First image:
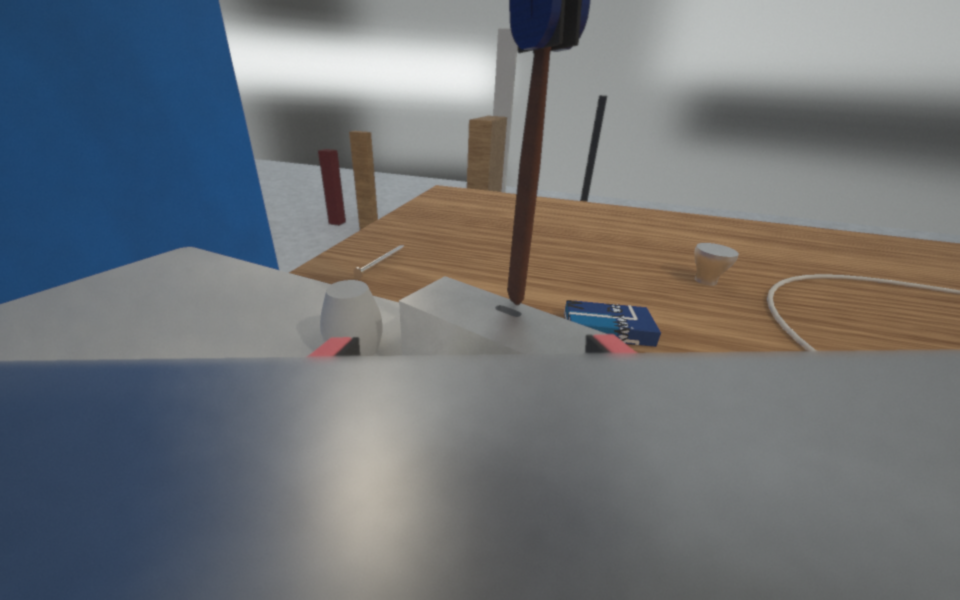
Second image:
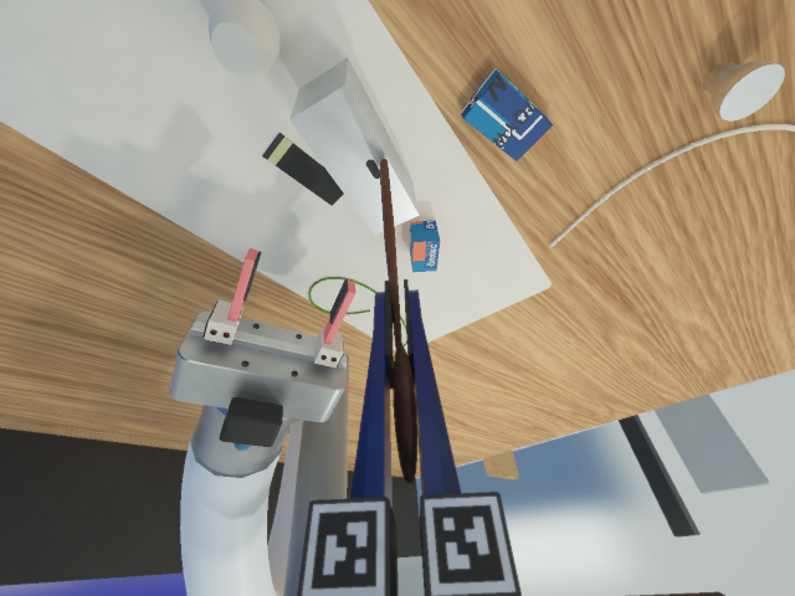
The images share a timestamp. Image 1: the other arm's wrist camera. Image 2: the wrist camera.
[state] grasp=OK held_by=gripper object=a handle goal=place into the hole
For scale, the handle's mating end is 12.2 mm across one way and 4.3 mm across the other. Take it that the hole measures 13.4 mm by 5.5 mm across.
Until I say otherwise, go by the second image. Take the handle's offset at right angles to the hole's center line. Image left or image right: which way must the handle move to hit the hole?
Image left
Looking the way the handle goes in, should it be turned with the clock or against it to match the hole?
Against it
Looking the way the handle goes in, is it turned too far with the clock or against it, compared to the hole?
With it
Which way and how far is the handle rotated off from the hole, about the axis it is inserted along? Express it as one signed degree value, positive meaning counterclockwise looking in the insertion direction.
-32°
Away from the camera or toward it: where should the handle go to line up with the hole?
Away from it
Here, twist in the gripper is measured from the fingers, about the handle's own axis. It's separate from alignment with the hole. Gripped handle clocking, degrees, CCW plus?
-8°
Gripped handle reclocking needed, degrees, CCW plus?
+8°
